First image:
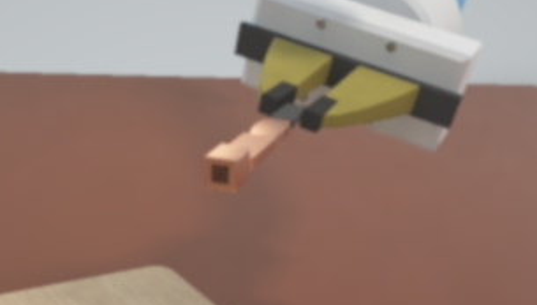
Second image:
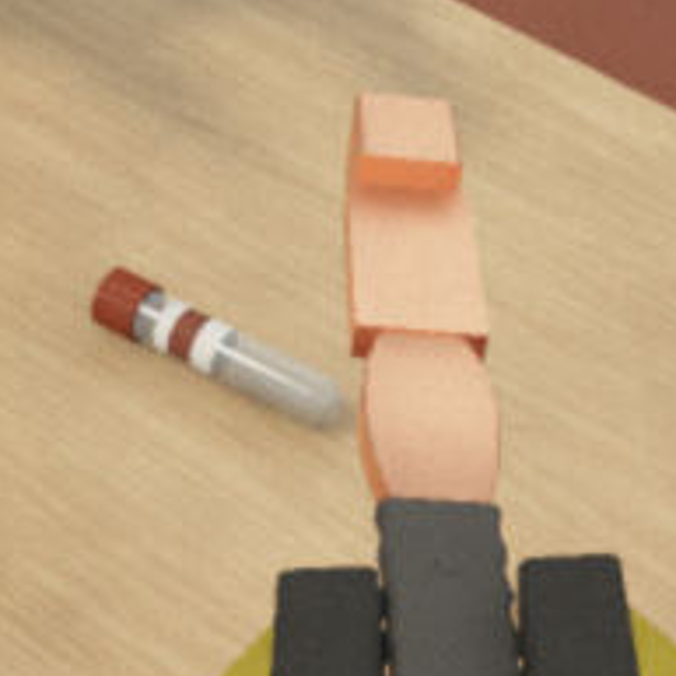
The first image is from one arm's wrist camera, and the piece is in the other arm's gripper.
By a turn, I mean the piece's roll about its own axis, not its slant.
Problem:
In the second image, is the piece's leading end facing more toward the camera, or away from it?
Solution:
Away
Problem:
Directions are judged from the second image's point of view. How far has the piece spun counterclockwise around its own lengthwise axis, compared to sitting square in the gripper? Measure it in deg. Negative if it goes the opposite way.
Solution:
-12
